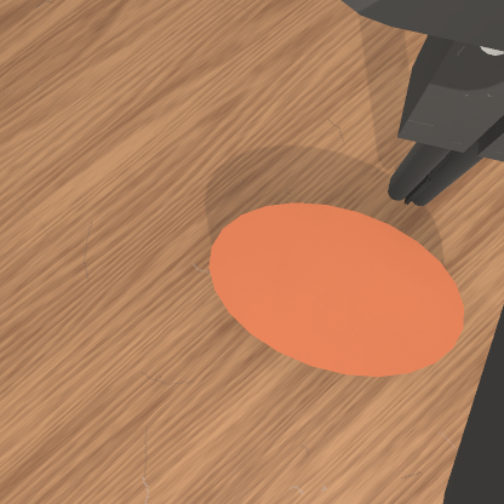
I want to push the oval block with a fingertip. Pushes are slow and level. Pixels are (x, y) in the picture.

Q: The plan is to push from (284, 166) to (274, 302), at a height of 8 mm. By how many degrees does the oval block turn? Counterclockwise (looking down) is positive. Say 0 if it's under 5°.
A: 35
